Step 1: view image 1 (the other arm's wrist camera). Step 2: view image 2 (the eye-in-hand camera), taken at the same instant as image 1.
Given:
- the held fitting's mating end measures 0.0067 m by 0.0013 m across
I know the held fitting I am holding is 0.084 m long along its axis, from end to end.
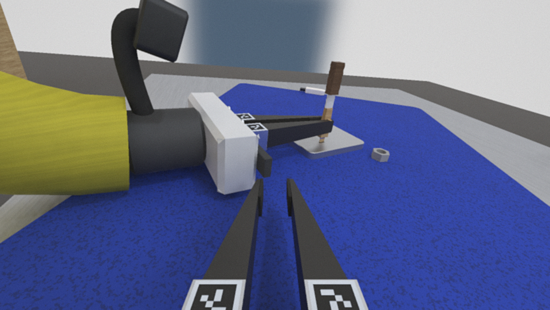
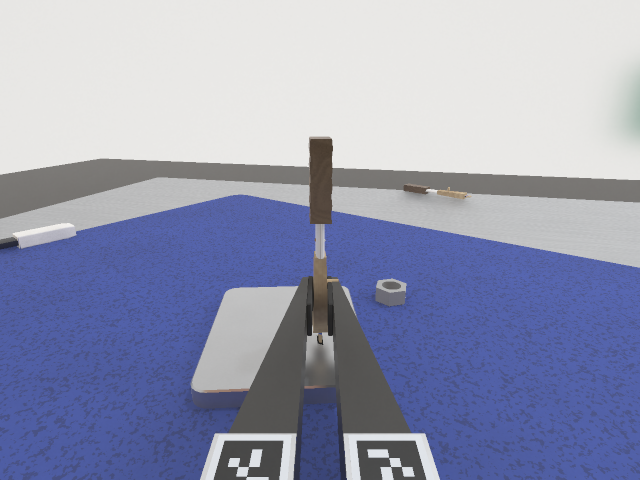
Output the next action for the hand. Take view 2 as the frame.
It's lined up and straight, so slide it straight in.
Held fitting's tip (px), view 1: (321, 141)
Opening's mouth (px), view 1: (321, 142)
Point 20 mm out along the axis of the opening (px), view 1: (325, 125)
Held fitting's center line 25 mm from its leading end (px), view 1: (325, 120)
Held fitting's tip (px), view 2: (319, 339)
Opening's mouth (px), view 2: (319, 339)
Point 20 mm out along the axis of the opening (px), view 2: (319, 298)
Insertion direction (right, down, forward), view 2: [0.00, 0.94, 0.33]
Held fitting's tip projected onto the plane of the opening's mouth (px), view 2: (319, 339)
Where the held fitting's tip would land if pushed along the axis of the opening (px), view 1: (321, 142)
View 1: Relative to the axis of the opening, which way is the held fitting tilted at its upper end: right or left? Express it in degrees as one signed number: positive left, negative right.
0
